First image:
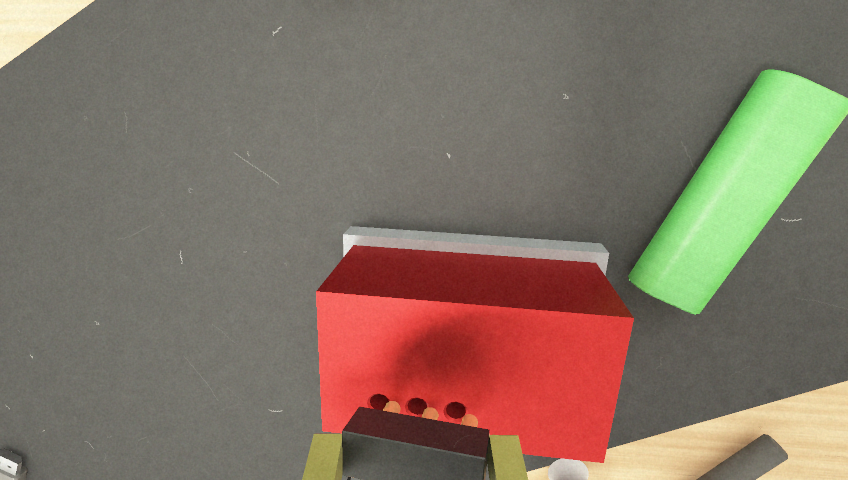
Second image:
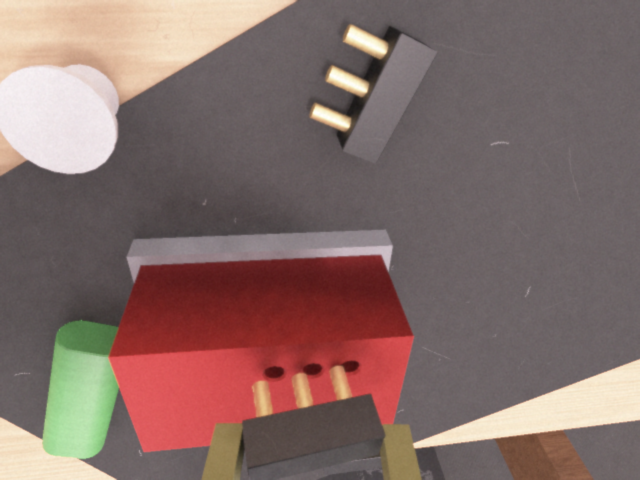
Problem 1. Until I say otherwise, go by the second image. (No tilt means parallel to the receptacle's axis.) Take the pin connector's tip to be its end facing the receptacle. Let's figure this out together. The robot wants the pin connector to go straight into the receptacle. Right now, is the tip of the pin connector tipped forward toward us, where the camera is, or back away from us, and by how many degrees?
Forward toward us, 8.9 degrees.
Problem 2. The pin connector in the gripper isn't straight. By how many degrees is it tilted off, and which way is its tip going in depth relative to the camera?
8.9°, tip toward the camera
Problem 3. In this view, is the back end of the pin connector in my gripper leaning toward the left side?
No
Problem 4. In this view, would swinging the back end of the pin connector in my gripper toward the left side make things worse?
No
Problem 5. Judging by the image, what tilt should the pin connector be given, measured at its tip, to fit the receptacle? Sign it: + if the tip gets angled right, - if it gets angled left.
6.2°
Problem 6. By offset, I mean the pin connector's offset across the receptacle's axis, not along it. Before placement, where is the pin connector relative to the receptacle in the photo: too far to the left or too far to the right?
It's too far to the left.
